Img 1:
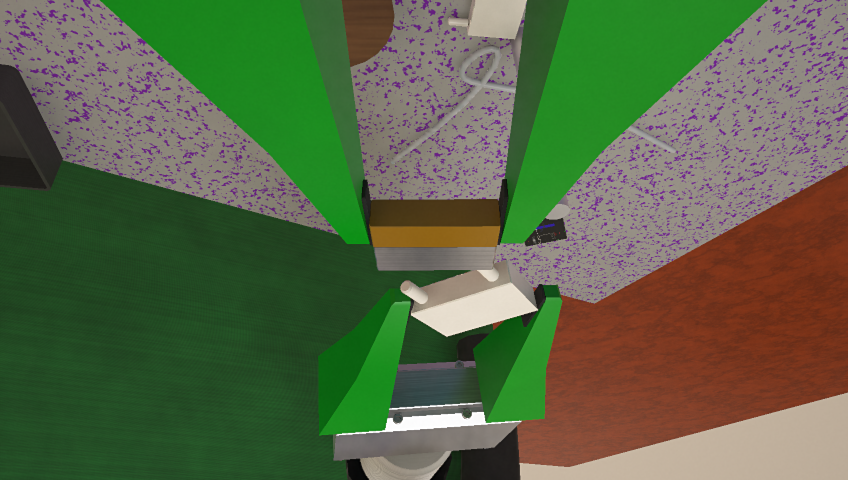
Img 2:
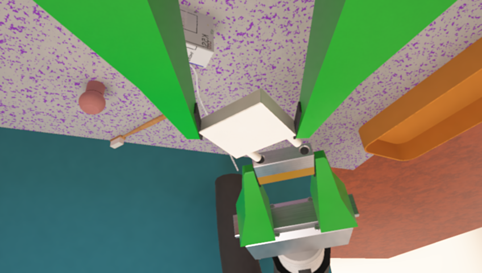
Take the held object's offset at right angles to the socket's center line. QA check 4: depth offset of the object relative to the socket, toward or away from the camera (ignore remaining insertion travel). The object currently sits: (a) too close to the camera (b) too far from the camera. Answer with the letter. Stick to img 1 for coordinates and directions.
a

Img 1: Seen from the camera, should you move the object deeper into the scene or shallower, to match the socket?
Deeper

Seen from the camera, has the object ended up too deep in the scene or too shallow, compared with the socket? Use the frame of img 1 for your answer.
Too shallow

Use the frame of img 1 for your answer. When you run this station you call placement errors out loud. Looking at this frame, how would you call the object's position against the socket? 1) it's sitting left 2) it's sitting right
2

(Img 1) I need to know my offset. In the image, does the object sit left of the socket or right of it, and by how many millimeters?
Right of it, 2.0 mm

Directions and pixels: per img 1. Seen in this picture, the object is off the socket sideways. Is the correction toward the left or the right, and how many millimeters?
Toward the left, 2.0 mm

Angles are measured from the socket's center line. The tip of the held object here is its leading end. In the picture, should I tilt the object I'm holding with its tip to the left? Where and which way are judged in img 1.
No

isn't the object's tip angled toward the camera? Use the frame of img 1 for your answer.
yes

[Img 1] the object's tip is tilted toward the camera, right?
yes

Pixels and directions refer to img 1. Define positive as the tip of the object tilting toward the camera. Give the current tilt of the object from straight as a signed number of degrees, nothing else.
6
